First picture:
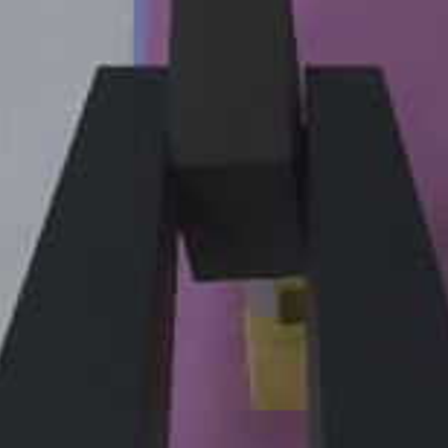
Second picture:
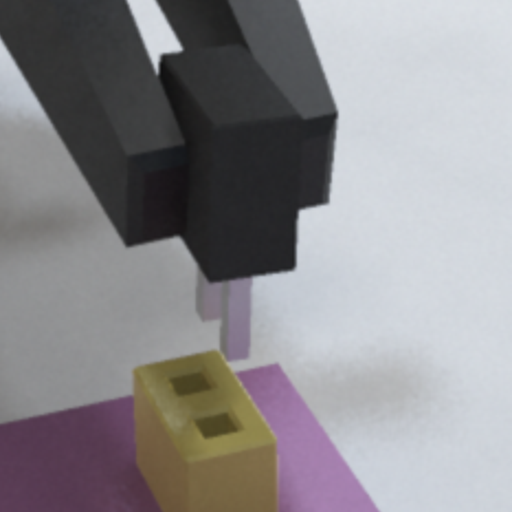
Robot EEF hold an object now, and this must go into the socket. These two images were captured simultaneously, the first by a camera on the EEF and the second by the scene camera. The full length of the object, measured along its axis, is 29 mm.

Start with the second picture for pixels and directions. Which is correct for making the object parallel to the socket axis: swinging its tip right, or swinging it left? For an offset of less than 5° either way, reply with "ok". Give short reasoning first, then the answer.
Tip at (222, 334)
20 mm back along its center line: (226, 161)
If it were straight, that would be at (218, 163)
The difference has a component of 8.7 px right
At about 10.14 px/mm, that's 8.7 / 10.14 = 0.9 mm
Its back end leans asin(0.9 / 20) = 3° that way, so its tip points left
Answer: ok
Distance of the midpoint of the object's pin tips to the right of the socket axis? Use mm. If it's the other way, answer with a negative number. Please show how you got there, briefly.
Tip at (222, 334), socket at (202, 401)
Gap along the axis ≈ 5.8 mm
Pushed straight in, it lands at (223, 380)
Its miss has a component of 20.7 px right
Scale that way ≈ 9.62 px/mm
Offset = 20.7 / 9.62 = 2.2 mm
Answer: 2.2
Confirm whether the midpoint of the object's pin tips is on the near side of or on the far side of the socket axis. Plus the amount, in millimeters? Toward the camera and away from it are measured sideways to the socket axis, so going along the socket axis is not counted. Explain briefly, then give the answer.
The second picture: tip at (222, 334), socket at (202, 401)
The first picture: tip at (262, 261), socket at (298, 266)
Let g be the gap along the axis, d the offset away from the second picture's camera, and s the offset to the right in the second picture
s ≈ 2.2 mm
In the second picture it looks 6.8 mm out along the axis: 0.82 g + 0.57 d = 6.8
In the first picture it looks 0.5 mm out along the axis: 0.5 g - 0.82 d + 0.27 s = 0.5
Solving: g = 5.8 mm, d = 3.6 mm
Answer: far side, 3.6 mm
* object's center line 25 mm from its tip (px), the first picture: (233, 94)
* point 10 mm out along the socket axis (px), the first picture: (296, 209)
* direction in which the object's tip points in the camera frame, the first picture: [0.06, 0.51, 0.86]
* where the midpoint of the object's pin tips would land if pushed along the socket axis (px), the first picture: (264, 292)
